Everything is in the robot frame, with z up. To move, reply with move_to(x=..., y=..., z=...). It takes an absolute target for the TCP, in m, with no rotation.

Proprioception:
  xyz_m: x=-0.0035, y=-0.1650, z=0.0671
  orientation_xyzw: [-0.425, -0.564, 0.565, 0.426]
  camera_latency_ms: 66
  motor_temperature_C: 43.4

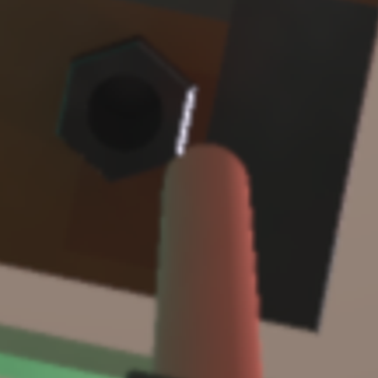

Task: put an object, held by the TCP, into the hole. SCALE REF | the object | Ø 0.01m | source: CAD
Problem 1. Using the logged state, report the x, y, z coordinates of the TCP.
x=-0.0035, y=-0.1650, z=0.0671
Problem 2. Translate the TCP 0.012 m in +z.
move_to(x=-0.0035, y=-0.1650, z=0.0791)
